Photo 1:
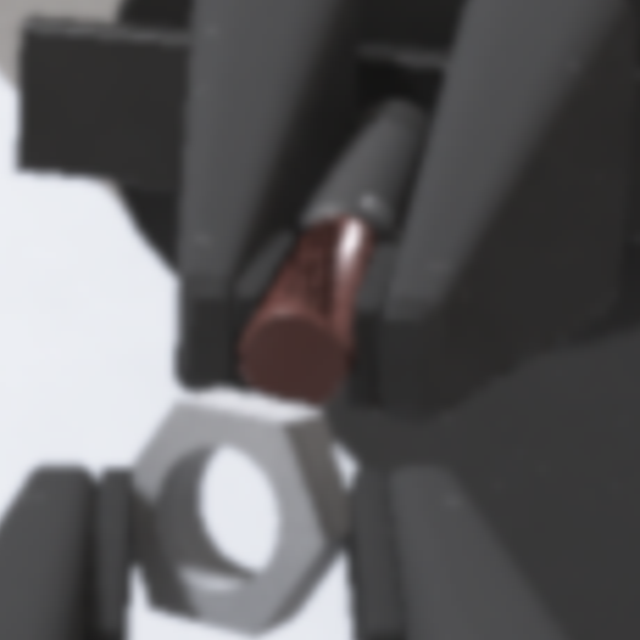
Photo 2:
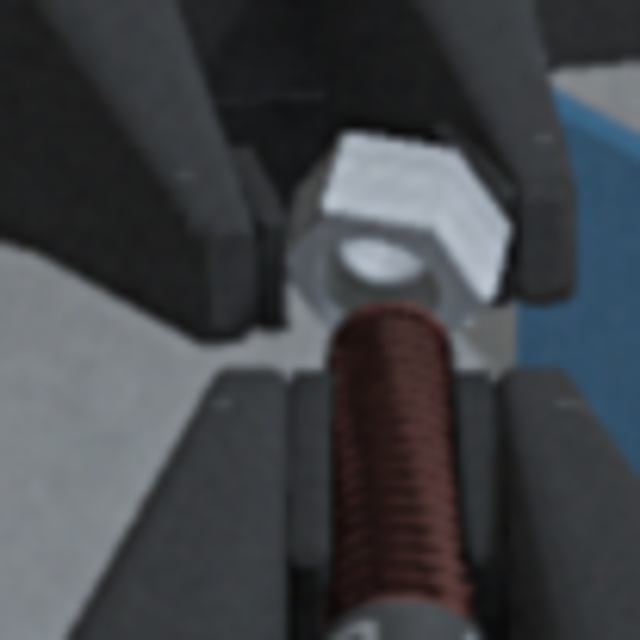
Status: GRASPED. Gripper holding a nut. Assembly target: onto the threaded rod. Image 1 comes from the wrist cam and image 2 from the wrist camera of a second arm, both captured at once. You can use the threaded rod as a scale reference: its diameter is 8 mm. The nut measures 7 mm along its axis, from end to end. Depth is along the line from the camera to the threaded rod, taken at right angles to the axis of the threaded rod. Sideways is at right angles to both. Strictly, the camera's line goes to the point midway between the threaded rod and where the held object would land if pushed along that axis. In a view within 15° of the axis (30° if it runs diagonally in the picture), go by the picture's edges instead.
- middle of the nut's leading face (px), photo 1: (259, 501)
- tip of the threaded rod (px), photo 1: (292, 362)
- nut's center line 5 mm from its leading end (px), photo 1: (227, 512)
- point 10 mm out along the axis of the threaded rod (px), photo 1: (265, 418)
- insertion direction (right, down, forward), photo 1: [0.20, -0.11, 0.97]
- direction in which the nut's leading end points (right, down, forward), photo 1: [0.42, 0.17, 0.89]
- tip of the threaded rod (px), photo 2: (389, 352)
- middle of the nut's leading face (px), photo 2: (379, 285)
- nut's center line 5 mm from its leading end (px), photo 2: (396, 227)
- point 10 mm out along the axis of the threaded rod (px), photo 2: (386, 251)
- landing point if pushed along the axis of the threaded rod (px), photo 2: (383, 414)
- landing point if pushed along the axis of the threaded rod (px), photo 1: (294, 422)
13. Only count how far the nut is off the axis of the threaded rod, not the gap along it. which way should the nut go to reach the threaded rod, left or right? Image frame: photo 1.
left
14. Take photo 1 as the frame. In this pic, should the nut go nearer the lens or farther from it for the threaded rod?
Nearer
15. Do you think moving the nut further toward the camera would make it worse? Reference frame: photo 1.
No
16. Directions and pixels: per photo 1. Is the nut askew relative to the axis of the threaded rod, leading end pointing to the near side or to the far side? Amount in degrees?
far side, 9 degrees
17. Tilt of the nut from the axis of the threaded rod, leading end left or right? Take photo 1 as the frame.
right
